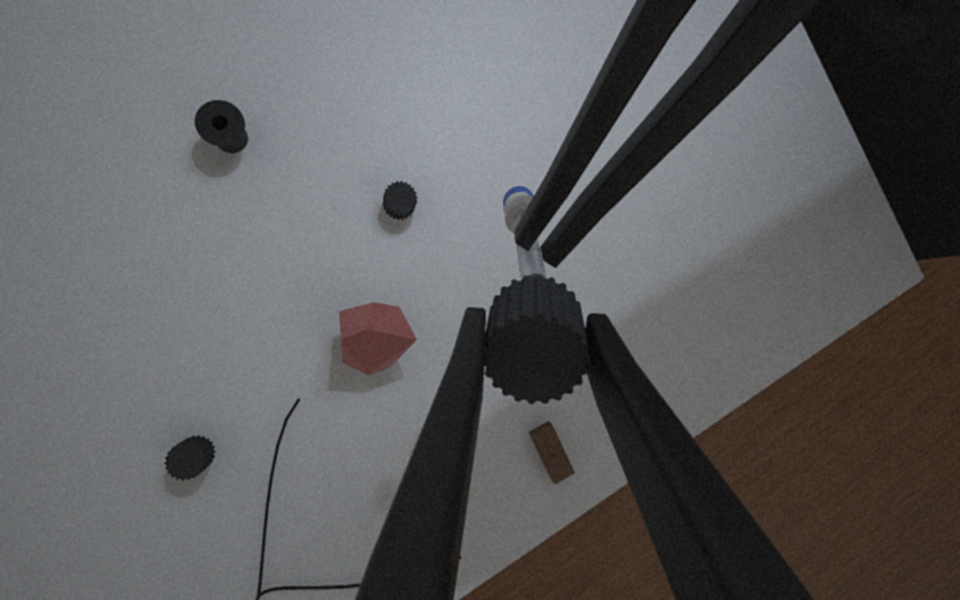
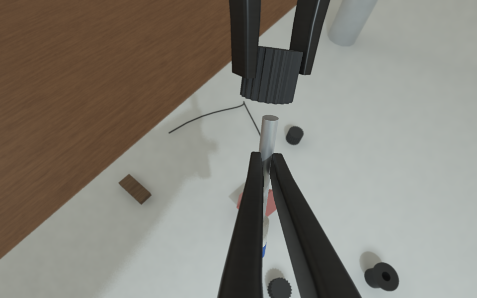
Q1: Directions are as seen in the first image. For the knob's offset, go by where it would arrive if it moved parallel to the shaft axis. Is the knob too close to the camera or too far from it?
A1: Too far
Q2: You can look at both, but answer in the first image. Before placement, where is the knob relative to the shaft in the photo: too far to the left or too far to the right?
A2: It's too far to the left.
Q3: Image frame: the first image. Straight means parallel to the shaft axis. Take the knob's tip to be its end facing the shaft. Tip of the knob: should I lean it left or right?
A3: Left.
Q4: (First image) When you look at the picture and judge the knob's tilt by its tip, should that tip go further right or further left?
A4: The tip should go further left.
